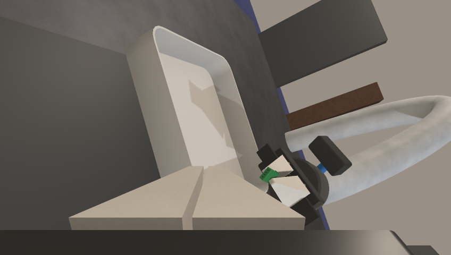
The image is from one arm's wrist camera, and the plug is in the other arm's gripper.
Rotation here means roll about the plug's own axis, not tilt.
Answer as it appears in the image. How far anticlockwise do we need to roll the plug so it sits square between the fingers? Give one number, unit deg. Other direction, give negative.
-15
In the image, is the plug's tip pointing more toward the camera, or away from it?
toward
